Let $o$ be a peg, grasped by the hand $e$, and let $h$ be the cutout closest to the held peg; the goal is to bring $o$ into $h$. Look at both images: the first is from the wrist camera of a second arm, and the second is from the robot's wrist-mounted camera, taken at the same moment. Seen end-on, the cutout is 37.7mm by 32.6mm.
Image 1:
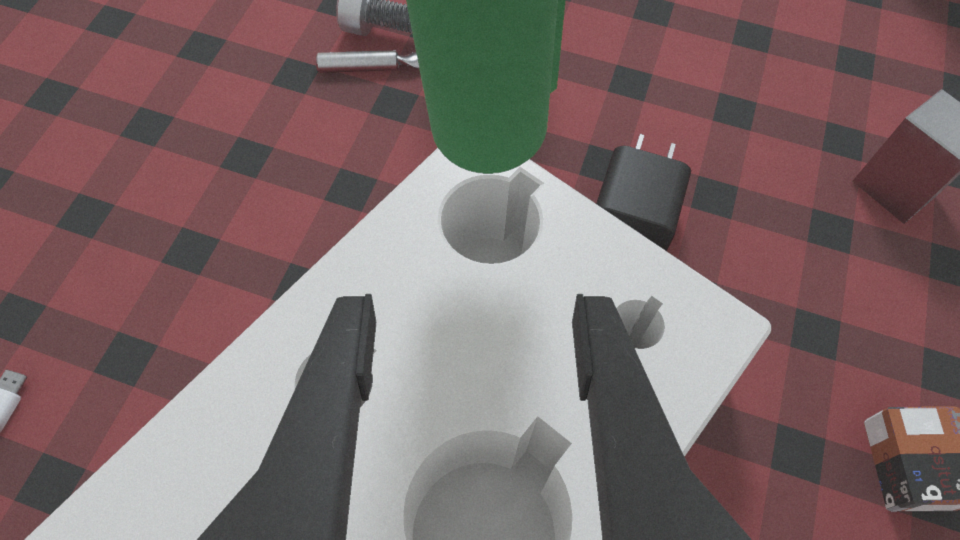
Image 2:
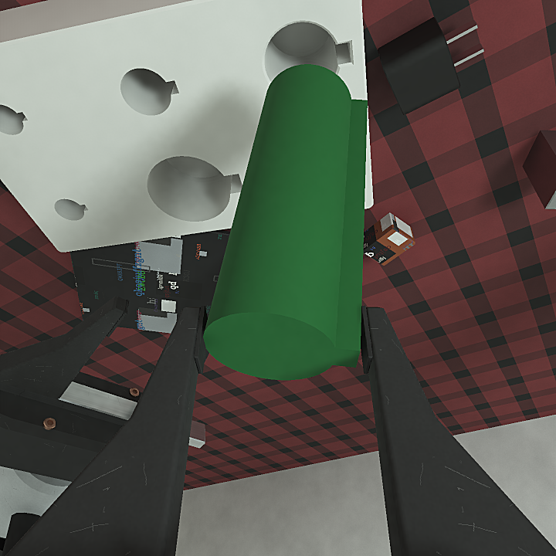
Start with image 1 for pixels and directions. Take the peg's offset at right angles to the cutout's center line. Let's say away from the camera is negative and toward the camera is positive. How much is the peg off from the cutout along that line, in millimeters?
-4.2 mm
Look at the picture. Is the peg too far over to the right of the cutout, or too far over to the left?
left
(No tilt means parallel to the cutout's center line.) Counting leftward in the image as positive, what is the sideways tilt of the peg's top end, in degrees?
3°
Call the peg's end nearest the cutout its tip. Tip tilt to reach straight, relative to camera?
7° toward the camera.
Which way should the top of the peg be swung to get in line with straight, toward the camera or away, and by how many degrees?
Away from the camera, 7°
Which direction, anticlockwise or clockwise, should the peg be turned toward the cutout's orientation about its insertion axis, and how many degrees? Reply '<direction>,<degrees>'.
anticlockwise,11
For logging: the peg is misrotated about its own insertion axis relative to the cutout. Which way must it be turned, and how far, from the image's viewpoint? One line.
counterclockwise 11 degrees
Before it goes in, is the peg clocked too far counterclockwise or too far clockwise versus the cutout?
clockwise
